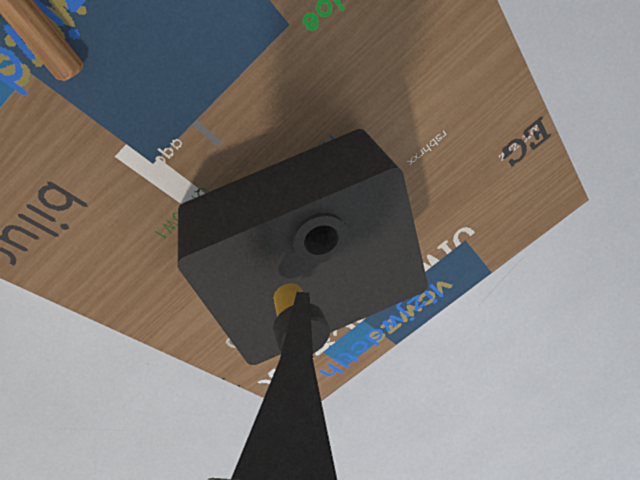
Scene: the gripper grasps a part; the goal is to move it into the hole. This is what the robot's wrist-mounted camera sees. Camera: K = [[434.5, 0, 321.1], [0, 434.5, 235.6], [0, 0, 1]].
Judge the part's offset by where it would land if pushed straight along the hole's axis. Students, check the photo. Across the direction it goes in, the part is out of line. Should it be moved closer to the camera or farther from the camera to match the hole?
Closer
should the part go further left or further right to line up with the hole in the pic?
further right
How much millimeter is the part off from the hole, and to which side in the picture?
21.9 mm to the left
